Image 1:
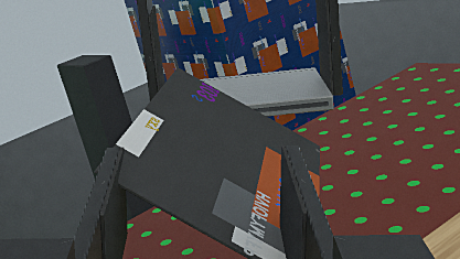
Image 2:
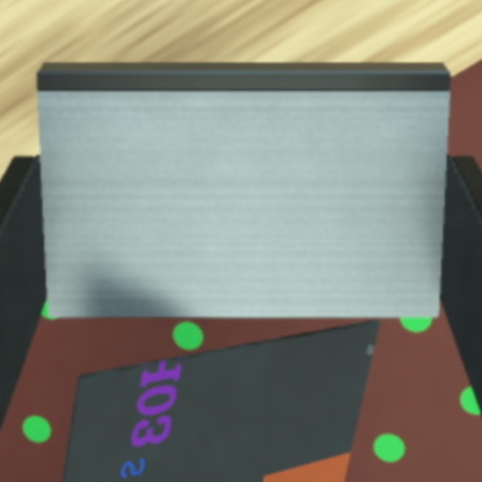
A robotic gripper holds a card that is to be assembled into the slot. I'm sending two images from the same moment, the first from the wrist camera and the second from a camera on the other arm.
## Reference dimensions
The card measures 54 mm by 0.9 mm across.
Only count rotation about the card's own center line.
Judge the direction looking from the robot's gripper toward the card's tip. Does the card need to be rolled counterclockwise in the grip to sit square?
yes
